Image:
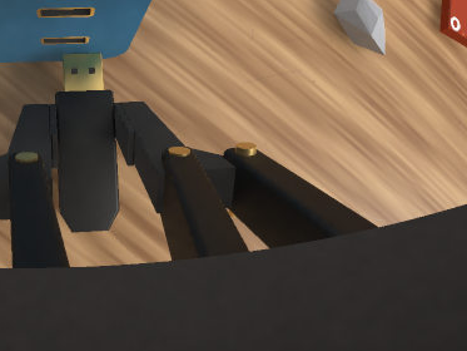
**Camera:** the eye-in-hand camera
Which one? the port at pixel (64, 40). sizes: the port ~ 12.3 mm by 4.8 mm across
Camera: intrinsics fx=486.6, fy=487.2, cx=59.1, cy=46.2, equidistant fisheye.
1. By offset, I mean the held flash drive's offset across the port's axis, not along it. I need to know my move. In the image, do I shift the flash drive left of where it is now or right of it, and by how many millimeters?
Left of it, 5.0 mm
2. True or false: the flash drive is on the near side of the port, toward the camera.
False
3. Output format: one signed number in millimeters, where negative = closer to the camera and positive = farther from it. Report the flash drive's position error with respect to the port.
9.3
